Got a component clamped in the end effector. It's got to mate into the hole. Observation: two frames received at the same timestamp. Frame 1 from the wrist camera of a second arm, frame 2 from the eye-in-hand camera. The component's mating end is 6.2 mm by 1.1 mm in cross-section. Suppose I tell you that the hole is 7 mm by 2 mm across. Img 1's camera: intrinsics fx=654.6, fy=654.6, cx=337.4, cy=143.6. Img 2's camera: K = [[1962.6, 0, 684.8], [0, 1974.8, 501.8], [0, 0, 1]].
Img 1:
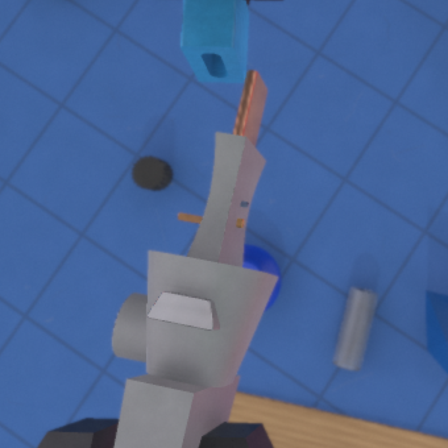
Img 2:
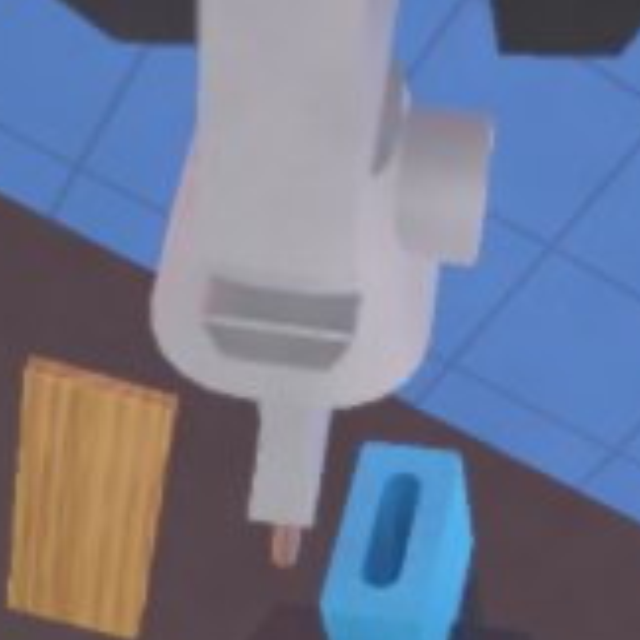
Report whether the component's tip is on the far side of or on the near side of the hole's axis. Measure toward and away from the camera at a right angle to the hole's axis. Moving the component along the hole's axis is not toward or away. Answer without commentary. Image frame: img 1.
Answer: near side
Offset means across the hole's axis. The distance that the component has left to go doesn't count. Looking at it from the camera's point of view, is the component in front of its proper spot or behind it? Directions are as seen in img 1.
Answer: front
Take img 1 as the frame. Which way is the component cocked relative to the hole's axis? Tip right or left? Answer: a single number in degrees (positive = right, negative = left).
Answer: 9
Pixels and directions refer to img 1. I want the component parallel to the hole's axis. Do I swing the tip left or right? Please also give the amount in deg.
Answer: 9° left
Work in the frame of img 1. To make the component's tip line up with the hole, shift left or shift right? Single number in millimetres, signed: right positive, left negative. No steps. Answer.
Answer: -4.4
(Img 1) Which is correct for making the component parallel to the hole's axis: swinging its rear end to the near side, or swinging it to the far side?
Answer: near side
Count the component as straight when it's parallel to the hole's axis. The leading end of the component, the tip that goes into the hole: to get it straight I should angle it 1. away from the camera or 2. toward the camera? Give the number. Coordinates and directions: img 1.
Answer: 1
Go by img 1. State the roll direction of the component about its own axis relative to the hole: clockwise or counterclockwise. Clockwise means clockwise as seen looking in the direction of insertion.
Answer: counterclockwise
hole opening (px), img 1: (215, 66)
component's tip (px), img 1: (258, 80)
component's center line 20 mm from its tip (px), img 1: (212, 278)
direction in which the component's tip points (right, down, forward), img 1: [0.18, -0.95, 0.24]
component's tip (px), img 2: (291, 516)
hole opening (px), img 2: (392, 529)
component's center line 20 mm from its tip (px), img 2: (300, 256)
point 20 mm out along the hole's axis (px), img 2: (340, 266)
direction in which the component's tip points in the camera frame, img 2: [-0.18, 0.54, 0.82]
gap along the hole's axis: 1.9 mm
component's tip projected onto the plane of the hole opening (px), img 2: (297, 536)
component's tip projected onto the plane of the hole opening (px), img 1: (258, 63)
